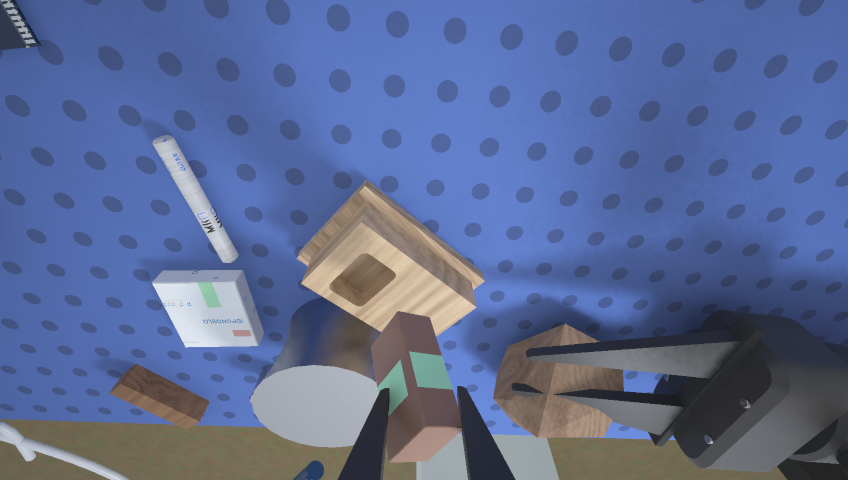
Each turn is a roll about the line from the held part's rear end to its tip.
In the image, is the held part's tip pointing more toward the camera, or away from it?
Away

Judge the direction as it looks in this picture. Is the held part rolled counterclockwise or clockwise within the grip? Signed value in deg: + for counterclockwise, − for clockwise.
-32

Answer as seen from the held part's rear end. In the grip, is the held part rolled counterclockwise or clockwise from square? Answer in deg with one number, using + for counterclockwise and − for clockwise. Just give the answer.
-32
